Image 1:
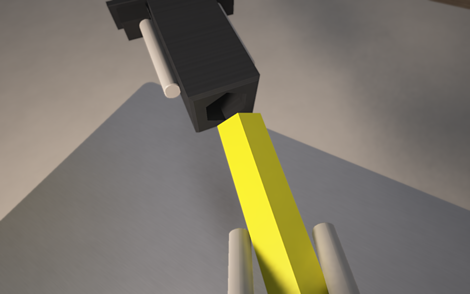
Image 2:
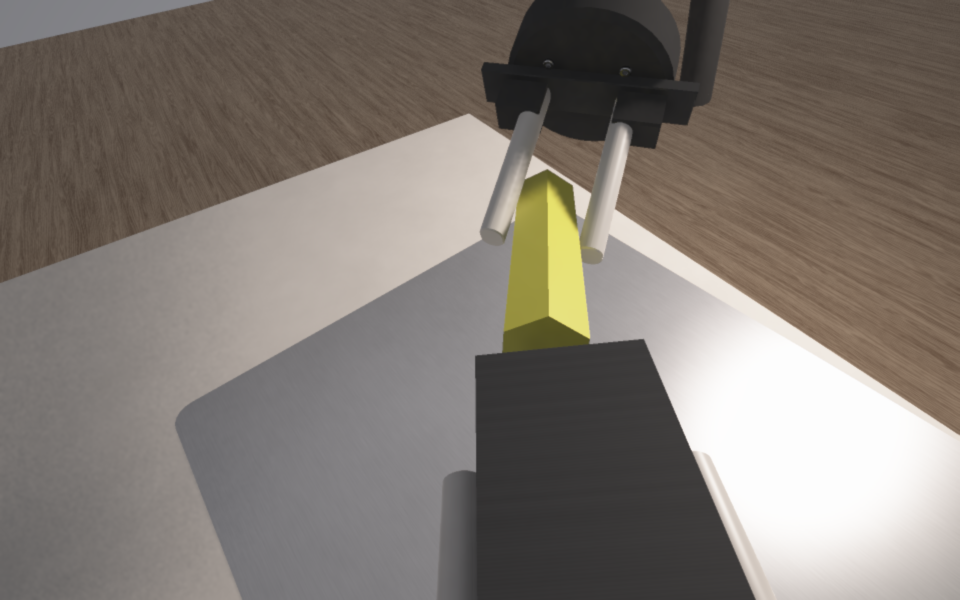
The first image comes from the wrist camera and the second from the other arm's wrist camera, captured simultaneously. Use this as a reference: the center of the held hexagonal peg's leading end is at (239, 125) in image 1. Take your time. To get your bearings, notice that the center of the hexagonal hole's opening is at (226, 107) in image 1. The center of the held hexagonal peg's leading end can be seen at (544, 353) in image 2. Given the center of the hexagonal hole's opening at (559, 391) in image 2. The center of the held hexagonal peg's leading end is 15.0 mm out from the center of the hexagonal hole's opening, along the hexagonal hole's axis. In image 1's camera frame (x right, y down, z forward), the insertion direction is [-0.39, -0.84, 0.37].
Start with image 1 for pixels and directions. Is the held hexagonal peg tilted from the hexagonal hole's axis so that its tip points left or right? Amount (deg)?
6.7 degrees right
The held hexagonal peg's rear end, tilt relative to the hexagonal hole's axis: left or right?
left
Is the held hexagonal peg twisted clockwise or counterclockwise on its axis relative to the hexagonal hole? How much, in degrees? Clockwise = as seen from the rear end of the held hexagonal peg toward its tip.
7.9 degrees counterclockwise
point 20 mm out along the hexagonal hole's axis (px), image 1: (239, 134)
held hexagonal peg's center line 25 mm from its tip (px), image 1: (252, 163)
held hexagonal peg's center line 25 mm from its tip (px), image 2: (544, 304)
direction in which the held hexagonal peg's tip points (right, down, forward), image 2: [-0.10, 0.60, -0.80]
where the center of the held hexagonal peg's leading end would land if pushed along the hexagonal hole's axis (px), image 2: (550, 390)
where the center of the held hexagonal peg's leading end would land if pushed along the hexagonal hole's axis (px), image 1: (230, 105)
